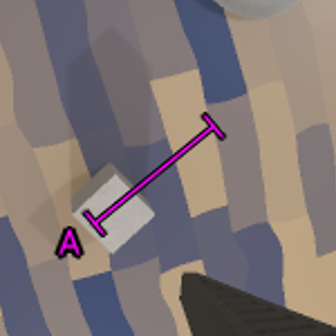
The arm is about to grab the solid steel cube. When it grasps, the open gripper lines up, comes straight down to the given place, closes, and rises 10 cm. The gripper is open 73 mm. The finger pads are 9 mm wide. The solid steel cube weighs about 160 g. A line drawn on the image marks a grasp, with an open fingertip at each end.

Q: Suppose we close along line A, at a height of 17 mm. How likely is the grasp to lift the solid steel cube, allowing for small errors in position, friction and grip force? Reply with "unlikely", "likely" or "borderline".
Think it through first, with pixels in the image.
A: Open fingertips: (94, 223) and (213, 126)
Way in: a finger hits the solid steel cube at (84, 227).
Answer: unlikely
